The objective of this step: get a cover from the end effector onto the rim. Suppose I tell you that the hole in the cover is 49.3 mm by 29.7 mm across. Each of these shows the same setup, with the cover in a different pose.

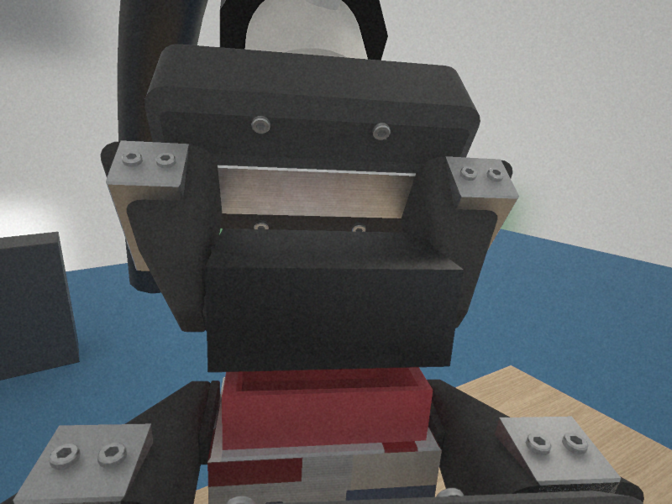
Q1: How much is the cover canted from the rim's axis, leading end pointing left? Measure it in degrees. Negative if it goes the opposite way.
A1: 0
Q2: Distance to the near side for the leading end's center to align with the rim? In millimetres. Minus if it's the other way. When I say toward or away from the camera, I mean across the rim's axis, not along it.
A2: 0.4
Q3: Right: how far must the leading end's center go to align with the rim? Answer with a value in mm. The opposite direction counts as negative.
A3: 0.1
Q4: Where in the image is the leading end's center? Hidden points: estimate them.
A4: x=324, y=335
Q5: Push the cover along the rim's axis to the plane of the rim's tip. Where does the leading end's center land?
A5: x=323, y=360

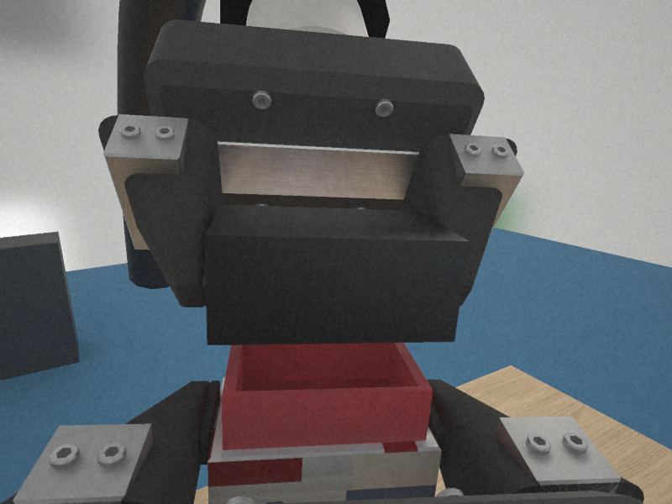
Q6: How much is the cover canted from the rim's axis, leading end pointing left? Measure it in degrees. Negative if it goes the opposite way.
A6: 0
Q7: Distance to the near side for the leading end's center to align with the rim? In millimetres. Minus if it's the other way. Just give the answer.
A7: 0.0
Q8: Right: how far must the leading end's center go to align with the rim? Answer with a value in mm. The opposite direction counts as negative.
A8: 0.0
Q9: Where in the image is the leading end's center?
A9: x=326, y=312
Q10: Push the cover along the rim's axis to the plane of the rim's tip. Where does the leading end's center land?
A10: x=323, y=361

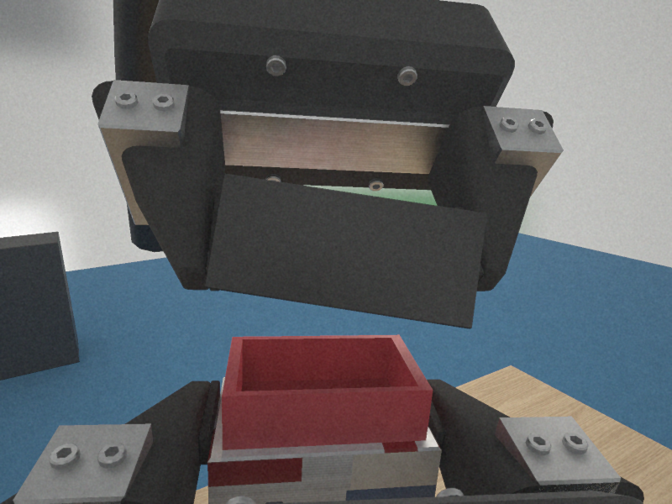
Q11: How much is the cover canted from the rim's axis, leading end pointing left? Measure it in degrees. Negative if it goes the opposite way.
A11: 5
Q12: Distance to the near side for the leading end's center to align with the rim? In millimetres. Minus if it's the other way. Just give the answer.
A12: -5.3
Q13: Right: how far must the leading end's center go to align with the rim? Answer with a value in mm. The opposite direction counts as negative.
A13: -2.6
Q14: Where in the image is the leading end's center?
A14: x=337, y=304
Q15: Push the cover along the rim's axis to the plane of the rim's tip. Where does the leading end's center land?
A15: x=333, y=372

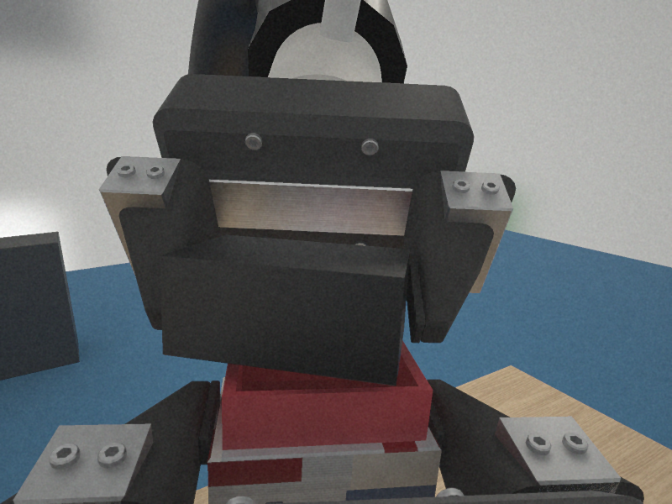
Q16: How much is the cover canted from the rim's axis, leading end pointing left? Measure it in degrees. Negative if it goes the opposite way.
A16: -1
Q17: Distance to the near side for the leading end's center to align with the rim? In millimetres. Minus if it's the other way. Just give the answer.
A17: 0.5
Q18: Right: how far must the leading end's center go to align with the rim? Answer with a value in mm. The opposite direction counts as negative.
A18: 7.5
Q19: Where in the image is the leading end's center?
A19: x=295, y=341
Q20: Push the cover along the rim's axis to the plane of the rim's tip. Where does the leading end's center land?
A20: x=294, y=359

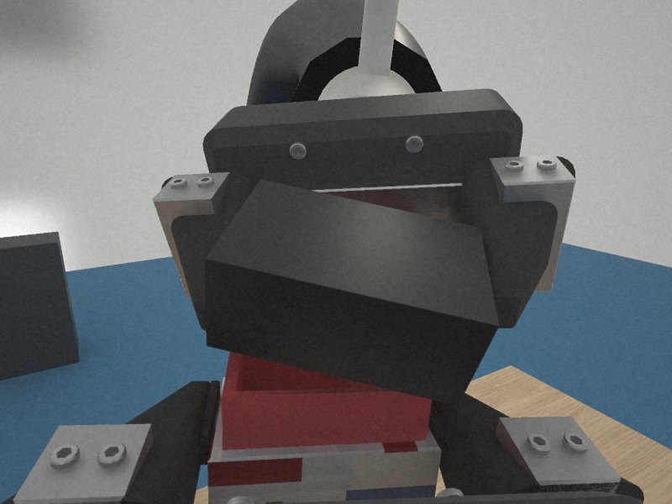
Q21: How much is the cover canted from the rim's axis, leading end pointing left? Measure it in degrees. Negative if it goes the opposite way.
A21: 6
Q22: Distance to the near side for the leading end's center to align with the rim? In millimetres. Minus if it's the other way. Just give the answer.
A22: -5.3
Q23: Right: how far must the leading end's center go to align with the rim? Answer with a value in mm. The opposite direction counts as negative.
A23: -4.0
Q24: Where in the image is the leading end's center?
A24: x=342, y=321
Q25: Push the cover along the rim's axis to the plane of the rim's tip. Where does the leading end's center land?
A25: x=339, y=373
